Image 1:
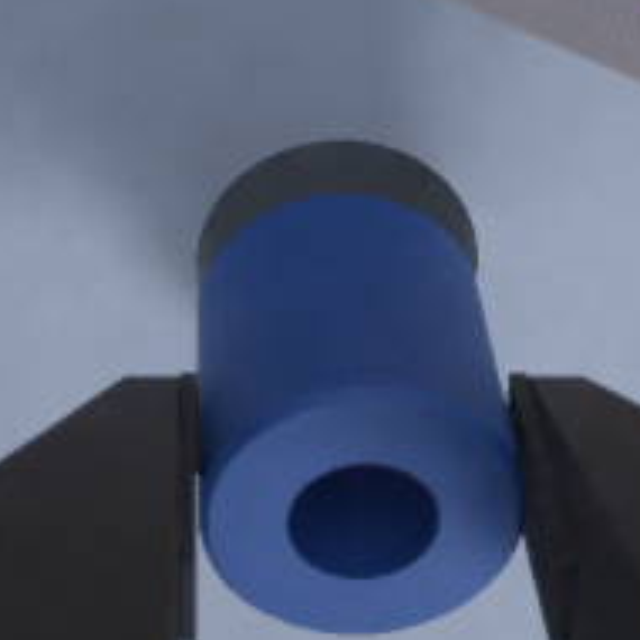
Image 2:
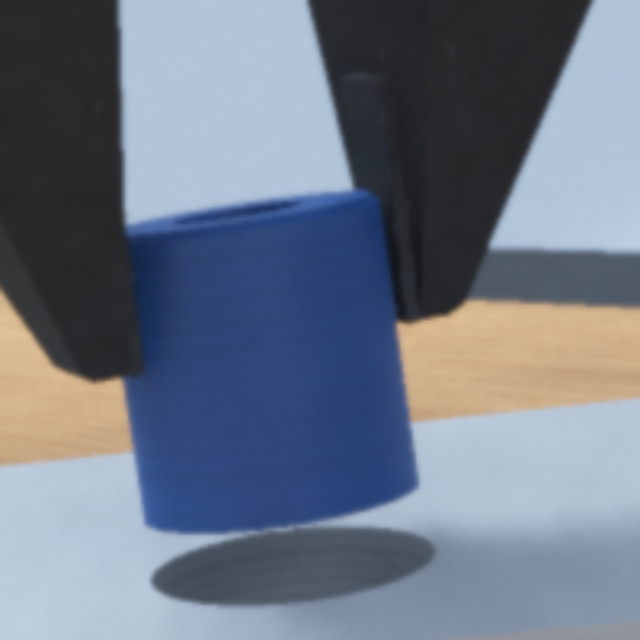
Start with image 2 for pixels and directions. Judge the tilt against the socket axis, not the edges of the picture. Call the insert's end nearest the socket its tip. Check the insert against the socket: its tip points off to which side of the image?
Right
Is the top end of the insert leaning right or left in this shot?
Left.
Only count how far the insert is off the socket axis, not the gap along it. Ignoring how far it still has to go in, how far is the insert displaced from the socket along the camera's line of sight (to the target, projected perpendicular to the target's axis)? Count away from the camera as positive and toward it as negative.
+1.5 mm
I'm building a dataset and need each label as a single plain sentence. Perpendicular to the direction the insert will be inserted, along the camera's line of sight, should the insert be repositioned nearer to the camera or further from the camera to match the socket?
It should be repositioned nearer to the camera.
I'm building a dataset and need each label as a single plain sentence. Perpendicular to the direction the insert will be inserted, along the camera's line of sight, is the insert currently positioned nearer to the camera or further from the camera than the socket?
It is positioned further from the camera.
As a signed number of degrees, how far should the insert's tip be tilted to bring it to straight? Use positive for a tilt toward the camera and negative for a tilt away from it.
-3°
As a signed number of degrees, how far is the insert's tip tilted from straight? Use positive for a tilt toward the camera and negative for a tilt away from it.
+3°
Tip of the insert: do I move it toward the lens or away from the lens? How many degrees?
Away from the lens, 3°
